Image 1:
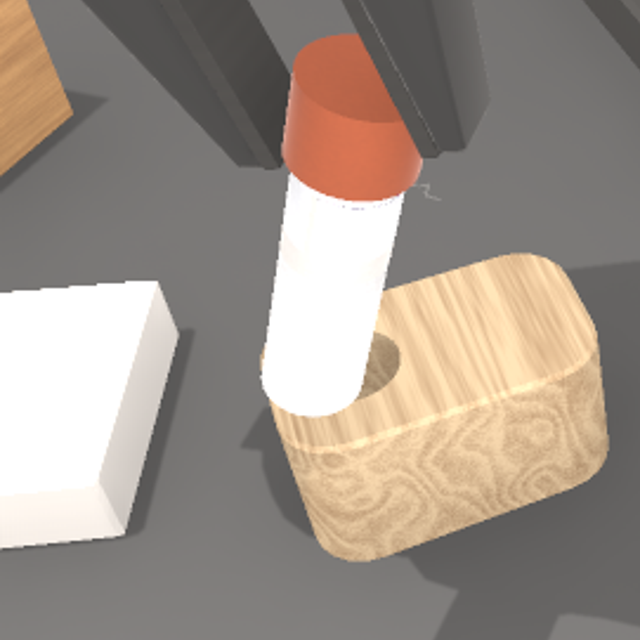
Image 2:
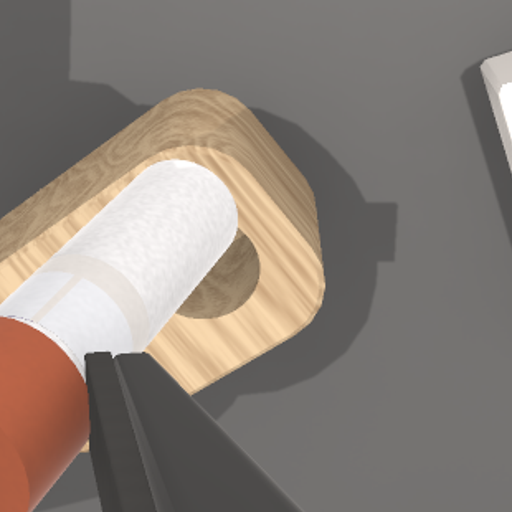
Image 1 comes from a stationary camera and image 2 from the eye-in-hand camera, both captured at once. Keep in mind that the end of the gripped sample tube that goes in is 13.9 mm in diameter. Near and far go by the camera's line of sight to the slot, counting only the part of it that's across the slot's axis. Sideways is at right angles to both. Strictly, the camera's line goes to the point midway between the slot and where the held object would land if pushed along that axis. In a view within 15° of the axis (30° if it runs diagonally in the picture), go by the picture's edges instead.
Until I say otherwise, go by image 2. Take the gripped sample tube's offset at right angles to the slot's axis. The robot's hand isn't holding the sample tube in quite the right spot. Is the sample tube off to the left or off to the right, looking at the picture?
It's off to the left.
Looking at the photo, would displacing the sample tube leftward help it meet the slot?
No
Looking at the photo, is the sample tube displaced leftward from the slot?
Yes
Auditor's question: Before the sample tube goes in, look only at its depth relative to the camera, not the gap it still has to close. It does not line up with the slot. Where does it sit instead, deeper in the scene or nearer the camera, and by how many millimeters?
Nearer the camera, 12.0 mm
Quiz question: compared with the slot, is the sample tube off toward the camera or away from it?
Toward it
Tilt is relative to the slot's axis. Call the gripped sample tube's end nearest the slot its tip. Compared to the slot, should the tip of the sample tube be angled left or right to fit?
Left.
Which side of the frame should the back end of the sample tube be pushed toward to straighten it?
Right
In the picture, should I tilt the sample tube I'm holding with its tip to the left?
Yes
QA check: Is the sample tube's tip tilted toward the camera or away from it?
The tip is tilted 6° toward the camera.
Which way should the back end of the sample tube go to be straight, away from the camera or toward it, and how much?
Toward the camera, 6 degrees.
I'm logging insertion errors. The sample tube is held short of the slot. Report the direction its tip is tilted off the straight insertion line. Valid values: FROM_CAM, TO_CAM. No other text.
TO_CAM
